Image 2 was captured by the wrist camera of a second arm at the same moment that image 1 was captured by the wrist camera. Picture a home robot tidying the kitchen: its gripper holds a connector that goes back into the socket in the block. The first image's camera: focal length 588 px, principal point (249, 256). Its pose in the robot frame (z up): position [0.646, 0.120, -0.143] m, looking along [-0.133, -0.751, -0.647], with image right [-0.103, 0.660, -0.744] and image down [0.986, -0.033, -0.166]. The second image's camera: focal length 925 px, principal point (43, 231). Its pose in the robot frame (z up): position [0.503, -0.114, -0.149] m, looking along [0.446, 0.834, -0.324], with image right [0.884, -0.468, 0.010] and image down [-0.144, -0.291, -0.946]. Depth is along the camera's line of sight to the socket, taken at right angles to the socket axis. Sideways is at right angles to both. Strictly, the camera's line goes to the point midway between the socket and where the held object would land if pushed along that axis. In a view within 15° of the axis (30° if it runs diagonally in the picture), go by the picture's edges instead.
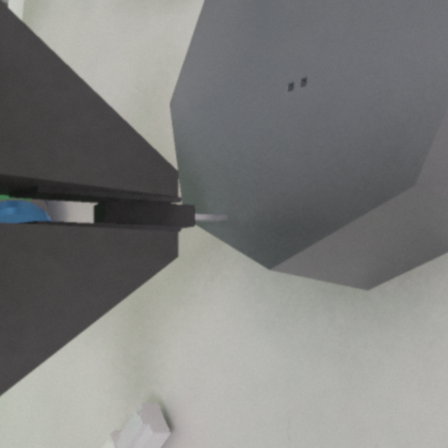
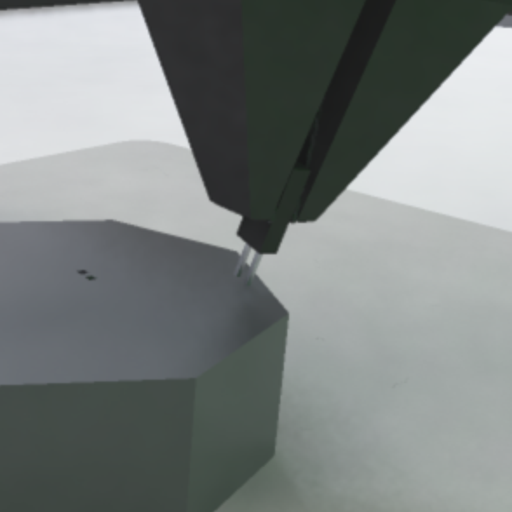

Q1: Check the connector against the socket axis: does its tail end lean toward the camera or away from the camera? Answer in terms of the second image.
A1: toward
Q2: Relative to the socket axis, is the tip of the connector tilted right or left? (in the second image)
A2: left
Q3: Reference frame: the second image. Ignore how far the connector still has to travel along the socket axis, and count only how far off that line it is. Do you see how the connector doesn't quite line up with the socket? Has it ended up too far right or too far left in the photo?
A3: It's ended up too far right.
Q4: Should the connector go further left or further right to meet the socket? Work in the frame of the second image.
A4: left
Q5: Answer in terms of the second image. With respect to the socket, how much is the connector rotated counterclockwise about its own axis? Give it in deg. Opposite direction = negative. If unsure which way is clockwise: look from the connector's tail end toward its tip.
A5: -2
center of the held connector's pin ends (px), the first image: (222, 218)
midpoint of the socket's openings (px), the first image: (296, 84)
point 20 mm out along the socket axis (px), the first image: (218, 44)
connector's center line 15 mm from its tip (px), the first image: (156, 216)
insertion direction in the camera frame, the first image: [0.74, 0.17, 0.65]
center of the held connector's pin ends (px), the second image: (241, 280)
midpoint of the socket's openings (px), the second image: (87, 274)
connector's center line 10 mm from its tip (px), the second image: (258, 237)
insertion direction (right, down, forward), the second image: [-0.01, 0.95, 0.32]
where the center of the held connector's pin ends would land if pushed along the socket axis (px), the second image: (241, 283)
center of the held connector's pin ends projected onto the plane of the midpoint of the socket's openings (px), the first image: (225, 219)
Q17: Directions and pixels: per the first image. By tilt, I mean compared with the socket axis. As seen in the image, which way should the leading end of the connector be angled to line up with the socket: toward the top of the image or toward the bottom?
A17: bottom
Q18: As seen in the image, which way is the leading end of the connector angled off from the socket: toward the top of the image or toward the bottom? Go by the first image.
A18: top
